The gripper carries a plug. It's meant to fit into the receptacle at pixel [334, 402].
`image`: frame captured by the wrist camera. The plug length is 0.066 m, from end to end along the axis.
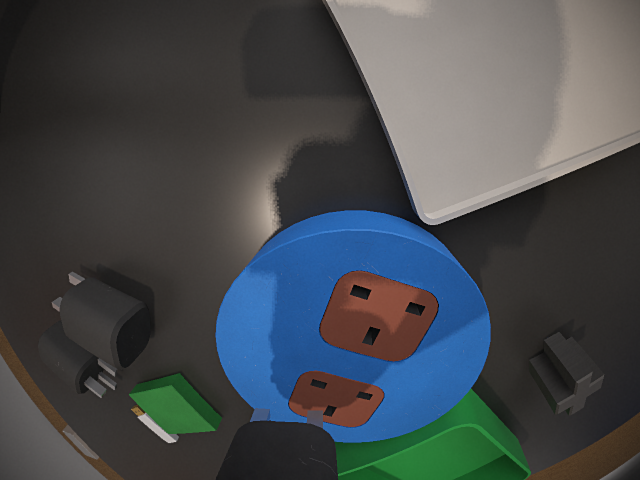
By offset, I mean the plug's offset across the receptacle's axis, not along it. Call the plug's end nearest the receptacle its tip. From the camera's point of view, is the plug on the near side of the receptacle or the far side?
The far side.

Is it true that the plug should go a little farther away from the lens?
No

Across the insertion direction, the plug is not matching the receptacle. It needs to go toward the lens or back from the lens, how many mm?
Toward the lens, 2.4 mm.

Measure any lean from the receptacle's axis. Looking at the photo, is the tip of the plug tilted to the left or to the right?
To the left.

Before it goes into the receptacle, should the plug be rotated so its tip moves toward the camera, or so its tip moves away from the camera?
It should be rotated so its tip moves toward the camera.

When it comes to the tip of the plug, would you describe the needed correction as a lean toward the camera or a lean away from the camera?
Toward

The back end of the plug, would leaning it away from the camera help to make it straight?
Yes

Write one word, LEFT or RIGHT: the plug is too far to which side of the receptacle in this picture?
LEFT

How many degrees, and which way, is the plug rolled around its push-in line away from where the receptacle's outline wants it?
18.4° counterclockwise.

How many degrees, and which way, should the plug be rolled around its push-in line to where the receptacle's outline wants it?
18.4° clockwise.
